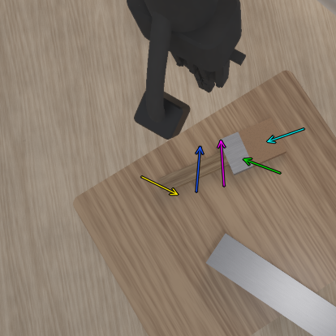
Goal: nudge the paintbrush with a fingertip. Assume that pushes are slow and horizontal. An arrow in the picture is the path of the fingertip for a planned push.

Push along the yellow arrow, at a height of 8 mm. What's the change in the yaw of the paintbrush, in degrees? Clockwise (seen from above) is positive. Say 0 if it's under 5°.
-14
